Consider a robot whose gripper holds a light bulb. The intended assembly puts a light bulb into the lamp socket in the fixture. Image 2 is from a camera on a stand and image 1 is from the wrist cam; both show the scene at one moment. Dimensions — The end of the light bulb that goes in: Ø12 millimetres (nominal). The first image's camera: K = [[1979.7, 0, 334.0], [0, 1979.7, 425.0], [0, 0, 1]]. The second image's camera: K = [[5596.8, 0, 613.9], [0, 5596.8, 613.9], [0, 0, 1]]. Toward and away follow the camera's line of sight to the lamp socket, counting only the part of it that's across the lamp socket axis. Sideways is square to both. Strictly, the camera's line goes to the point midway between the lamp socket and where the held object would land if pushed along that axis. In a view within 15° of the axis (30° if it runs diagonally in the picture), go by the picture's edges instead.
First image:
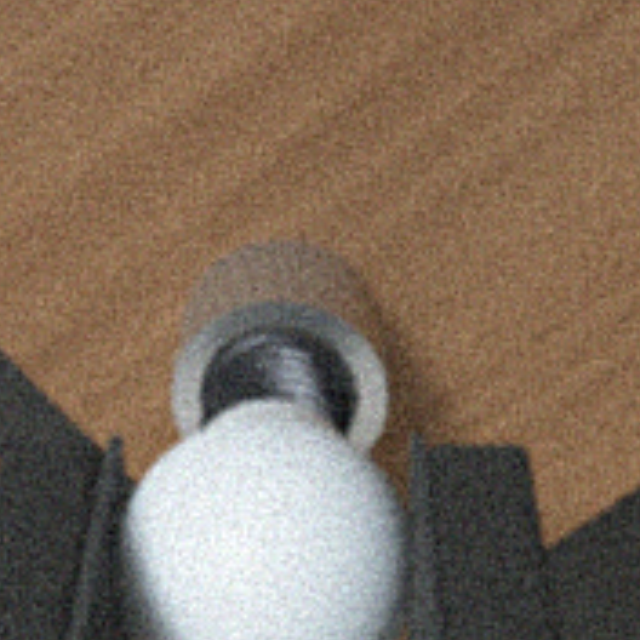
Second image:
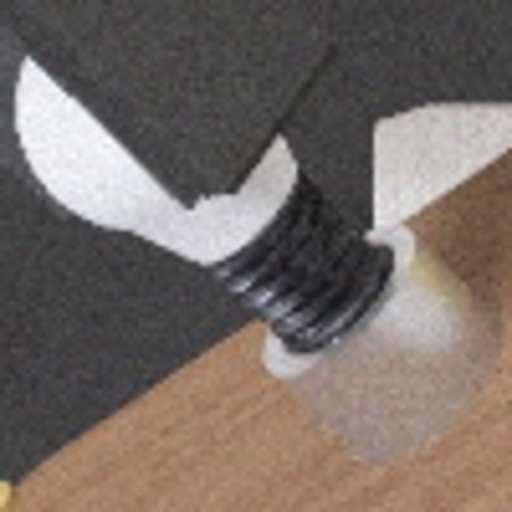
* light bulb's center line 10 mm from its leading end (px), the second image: [259, 225]
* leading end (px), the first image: [276, 395]
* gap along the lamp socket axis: 0.2 mm
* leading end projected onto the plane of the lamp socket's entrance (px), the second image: [338, 302]
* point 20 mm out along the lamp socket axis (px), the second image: [184, 146]
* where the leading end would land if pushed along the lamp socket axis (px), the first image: [276, 394]
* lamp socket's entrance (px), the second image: [338, 299]
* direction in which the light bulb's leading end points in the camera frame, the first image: [0.00, -0.48, 0.88]
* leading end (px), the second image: [336, 301]
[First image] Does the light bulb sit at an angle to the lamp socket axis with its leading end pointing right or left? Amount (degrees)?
0.2° left
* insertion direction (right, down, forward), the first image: [0.00, -0.49, 0.87]
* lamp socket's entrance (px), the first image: [279, 398]
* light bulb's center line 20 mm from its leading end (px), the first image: [269, 527]
